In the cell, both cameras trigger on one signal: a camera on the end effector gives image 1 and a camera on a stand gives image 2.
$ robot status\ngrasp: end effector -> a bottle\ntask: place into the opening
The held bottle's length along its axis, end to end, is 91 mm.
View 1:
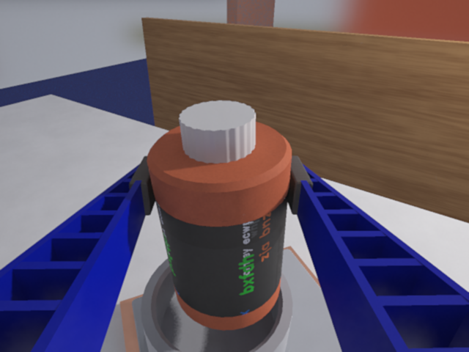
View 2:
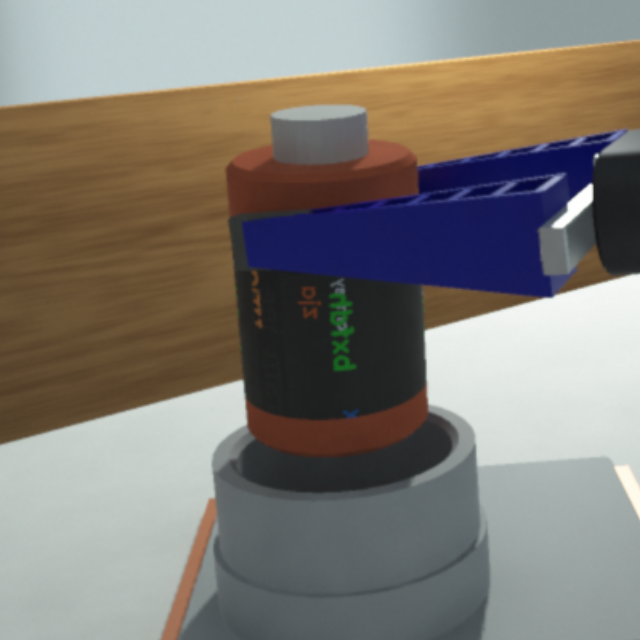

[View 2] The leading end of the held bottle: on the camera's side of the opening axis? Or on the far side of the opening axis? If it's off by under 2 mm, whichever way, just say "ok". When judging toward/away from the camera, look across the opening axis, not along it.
far side

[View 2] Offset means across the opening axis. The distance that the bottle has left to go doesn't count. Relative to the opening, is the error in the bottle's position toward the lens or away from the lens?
Away from the lens

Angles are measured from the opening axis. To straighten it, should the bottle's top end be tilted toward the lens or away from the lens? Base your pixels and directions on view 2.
Away from the lens, 3 degrees.

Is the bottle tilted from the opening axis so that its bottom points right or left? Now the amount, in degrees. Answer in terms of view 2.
1 degree left
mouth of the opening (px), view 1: (217, 294)
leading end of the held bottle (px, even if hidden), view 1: (227, 281)
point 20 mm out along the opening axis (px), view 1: (217, 267)
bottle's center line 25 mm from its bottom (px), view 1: (225, 247)
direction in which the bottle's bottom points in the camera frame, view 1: [0.03, 0.84, 0.55]
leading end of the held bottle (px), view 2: (338, 420)
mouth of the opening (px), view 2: (344, 443)
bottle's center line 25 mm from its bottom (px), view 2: (333, 339)
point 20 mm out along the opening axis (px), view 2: (339, 377)
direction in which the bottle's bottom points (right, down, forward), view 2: [0.04, 0.97, 0.23]
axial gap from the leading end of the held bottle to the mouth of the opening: 5 mm
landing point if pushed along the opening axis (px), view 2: (339, 436)
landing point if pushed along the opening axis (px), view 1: (227, 287)
